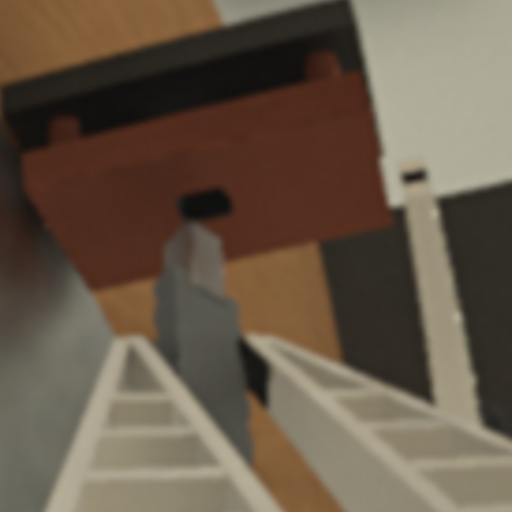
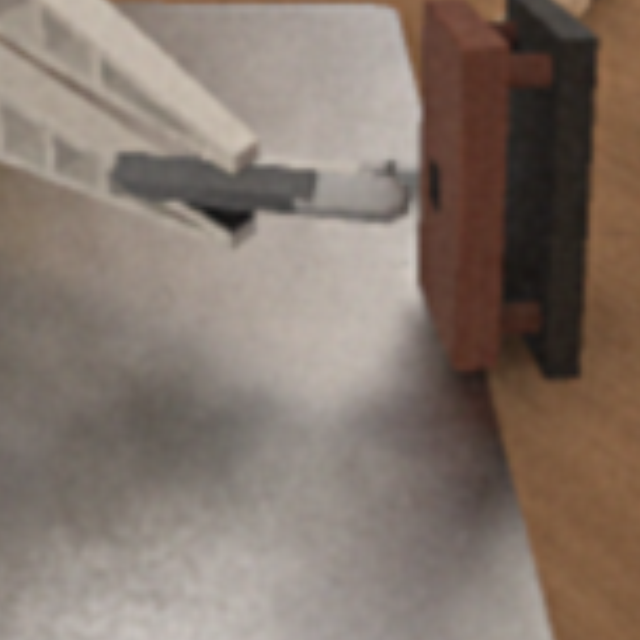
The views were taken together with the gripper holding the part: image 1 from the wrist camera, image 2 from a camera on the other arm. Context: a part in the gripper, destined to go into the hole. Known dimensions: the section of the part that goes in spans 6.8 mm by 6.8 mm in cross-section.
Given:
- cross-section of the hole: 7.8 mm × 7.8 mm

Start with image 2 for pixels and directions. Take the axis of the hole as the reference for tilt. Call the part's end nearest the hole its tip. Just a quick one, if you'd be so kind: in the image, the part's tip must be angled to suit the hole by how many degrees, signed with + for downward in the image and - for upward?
-8.5°
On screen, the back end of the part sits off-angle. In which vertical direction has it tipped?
Up
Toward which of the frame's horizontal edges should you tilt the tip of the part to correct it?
Toward the top edge
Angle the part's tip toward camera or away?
away
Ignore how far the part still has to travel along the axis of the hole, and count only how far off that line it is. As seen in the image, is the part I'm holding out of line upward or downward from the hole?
downward
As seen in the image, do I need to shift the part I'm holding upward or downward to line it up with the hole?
upward
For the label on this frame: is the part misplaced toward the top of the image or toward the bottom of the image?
Bottom
